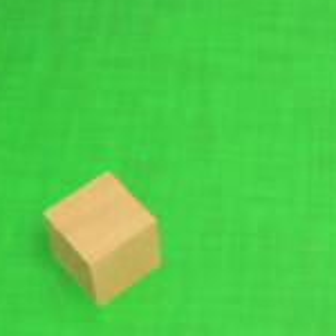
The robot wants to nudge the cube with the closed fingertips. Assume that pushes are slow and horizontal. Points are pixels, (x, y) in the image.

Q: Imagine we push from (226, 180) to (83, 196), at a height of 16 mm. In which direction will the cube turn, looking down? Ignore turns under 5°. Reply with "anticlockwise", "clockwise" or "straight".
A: anticlockwise
